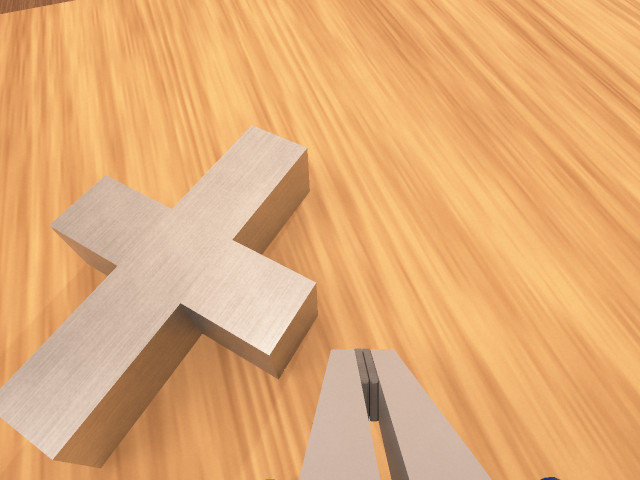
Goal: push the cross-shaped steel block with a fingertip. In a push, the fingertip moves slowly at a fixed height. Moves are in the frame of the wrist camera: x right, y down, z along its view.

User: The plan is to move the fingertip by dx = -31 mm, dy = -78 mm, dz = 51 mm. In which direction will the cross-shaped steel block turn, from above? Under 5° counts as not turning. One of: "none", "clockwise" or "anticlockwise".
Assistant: anticlockwise

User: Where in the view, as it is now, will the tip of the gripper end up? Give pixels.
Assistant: (271, 132)
